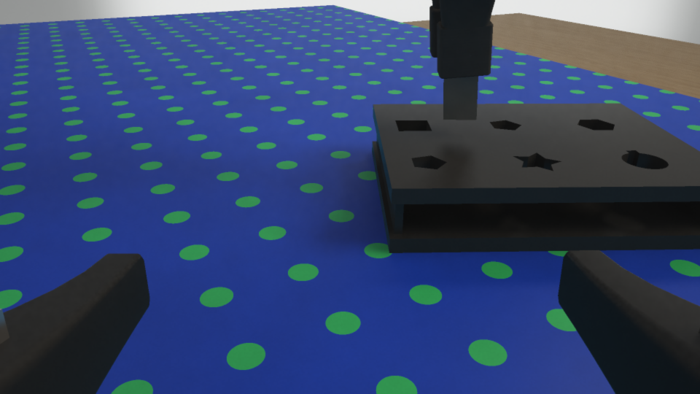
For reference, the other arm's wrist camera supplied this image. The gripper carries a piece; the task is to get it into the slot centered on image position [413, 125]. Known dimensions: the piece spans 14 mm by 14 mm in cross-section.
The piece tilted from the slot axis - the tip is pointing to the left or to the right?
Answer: right

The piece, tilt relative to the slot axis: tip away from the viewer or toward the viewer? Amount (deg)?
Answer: away, 7°

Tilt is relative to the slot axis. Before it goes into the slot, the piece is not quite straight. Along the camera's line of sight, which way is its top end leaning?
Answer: Toward the camera

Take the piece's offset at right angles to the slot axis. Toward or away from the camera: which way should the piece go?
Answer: Away from the camera

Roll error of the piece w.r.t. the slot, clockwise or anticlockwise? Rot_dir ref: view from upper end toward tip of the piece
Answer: clockwise

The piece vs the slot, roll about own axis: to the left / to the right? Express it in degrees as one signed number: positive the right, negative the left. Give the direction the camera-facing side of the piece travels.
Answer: -13

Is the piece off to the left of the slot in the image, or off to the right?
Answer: It's off to the right.

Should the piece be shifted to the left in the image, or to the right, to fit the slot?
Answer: It should be shifted to the left.

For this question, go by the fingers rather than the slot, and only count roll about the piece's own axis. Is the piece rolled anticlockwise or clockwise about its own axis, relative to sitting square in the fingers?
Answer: clockwise

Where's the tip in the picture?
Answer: [460, 113]

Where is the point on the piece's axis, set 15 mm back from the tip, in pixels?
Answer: [461, 80]

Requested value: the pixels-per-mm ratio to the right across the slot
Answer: 2.2

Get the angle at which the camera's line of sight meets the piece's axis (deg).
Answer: 66°

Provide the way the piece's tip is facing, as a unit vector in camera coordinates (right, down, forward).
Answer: [0.09, 0.83, 0.54]

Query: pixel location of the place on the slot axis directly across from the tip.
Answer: [414, 106]

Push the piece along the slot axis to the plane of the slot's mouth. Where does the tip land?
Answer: [458, 132]
